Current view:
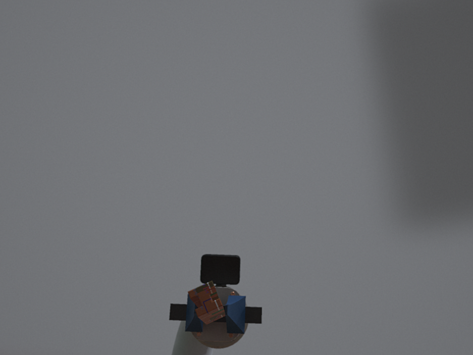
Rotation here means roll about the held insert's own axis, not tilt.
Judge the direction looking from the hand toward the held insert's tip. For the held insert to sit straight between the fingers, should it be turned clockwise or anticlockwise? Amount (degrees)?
27° anticlockwise
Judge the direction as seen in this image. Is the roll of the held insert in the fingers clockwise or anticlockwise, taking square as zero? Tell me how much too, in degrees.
27° anticlockwise
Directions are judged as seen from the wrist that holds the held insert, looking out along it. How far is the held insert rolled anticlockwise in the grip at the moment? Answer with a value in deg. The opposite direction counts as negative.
-27
